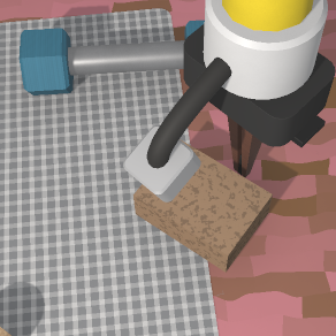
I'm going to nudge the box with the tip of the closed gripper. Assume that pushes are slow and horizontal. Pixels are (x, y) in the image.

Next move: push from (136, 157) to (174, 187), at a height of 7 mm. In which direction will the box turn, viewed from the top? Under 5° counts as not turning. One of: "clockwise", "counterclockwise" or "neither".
neither
